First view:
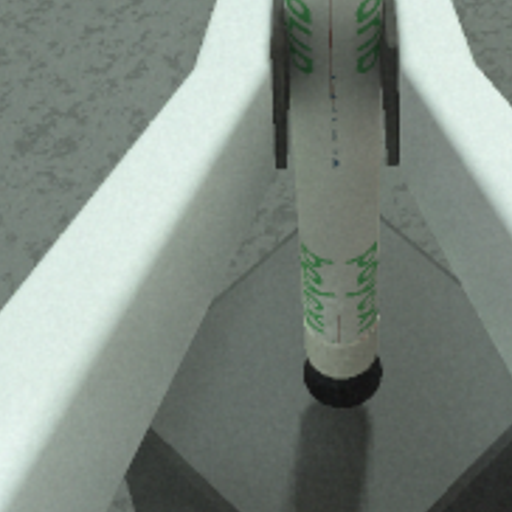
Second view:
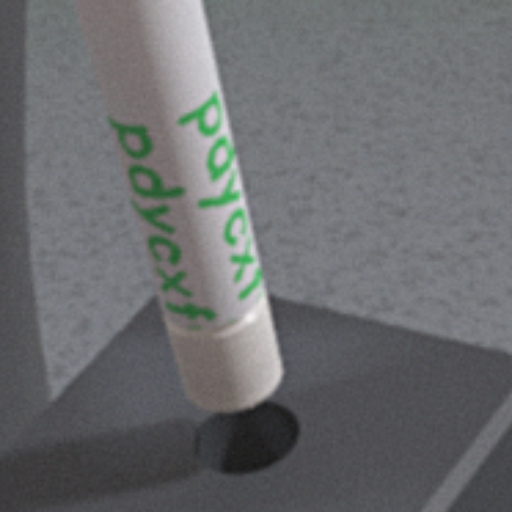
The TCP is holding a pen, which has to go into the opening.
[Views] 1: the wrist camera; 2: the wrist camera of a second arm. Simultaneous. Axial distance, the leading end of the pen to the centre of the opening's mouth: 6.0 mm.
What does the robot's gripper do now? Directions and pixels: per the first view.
It's lined up and straight, so slide it straight in.
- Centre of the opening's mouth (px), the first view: (342, 372)
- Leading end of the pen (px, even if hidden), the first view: (341, 349)
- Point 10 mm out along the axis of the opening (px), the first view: (342, 335)
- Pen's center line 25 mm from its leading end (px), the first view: (339, 246)
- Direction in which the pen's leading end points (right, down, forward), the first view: [-0.04, 0.57, 0.82]
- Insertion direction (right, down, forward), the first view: [-0.04, 0.57, 0.82]
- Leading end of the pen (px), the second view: (234, 386)
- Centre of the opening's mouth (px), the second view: (246, 436)
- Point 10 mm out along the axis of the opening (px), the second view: (225, 353)
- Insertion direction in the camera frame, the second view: [0.27, 0.66, 0.70]
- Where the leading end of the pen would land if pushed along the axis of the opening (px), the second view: (247, 435)
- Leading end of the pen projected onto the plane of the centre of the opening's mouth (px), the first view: (342, 371)
